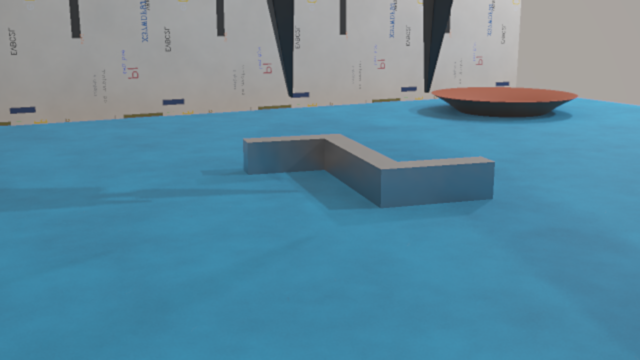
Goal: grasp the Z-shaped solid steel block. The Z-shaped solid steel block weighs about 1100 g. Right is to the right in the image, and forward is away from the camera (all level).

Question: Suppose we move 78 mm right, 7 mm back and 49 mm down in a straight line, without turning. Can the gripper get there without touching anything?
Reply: No.
